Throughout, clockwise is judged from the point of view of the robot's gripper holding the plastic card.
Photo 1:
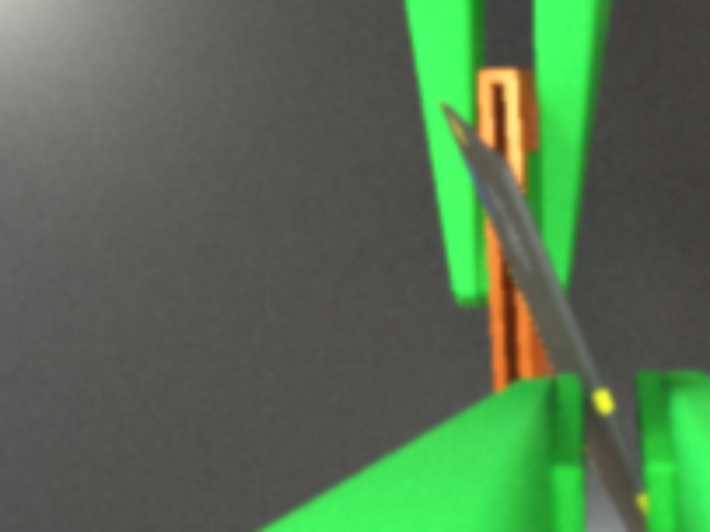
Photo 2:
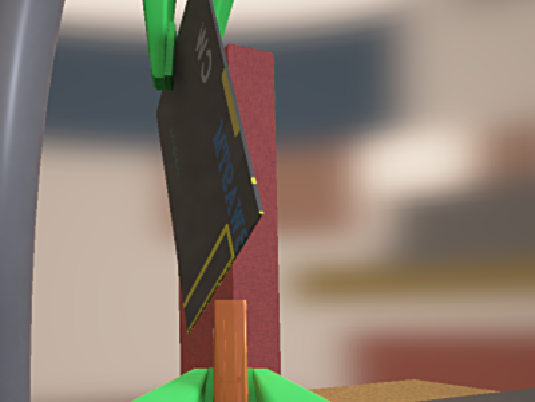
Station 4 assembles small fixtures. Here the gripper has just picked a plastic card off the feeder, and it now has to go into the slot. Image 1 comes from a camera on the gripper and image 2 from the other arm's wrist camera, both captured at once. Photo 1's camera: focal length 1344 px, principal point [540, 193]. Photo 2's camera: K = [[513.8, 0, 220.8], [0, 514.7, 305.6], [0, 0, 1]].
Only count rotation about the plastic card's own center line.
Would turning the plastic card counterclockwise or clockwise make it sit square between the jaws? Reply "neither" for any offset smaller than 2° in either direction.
clockwise
